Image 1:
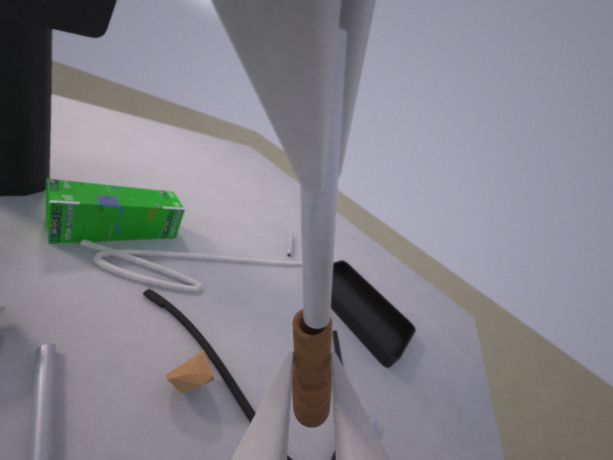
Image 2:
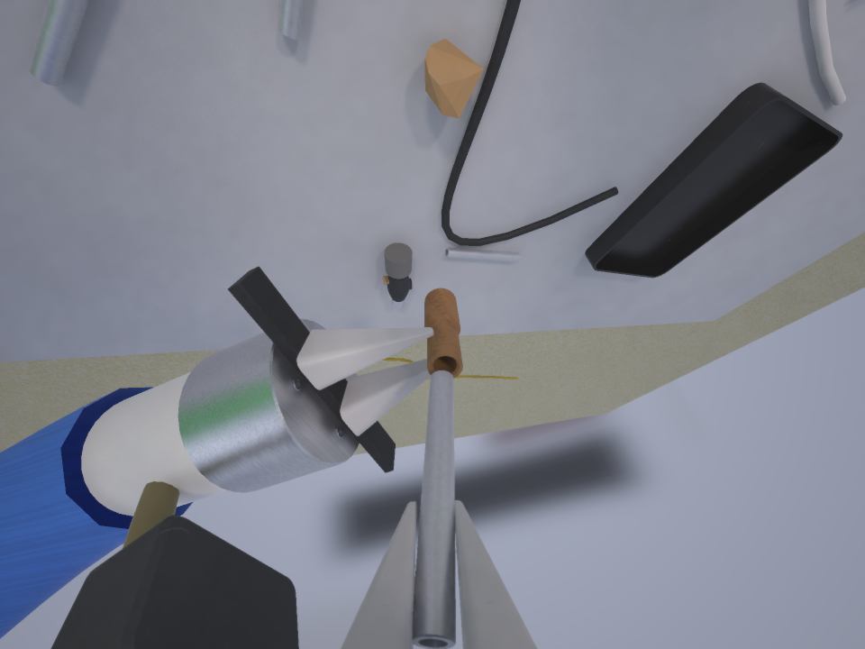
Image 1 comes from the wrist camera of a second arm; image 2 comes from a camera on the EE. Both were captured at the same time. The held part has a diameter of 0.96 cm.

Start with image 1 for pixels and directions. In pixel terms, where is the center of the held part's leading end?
[316, 317]
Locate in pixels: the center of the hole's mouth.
[312, 321]
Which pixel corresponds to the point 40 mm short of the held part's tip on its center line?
[318, 218]
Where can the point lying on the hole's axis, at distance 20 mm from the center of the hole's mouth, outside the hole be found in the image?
[312, 279]
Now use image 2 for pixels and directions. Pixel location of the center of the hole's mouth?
[445, 367]
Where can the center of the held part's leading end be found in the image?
[442, 379]
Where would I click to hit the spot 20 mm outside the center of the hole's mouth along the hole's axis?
[447, 402]
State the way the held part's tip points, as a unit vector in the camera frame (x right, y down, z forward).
[0.05, -0.55, 0.83]
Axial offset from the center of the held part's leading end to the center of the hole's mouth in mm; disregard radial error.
4.9 mm
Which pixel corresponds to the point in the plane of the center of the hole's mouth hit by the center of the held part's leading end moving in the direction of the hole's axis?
[441, 371]
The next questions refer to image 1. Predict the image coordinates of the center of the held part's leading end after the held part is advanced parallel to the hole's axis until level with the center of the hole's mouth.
[316, 326]
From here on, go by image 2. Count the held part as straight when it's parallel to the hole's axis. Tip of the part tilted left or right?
Right
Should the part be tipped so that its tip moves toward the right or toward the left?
Its tip should move toward the left.
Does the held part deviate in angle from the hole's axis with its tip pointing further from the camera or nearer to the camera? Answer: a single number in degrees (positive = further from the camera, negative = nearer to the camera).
-1
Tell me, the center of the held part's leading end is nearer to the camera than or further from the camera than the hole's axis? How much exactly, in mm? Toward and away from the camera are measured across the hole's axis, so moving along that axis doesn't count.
Further, 2.2 mm
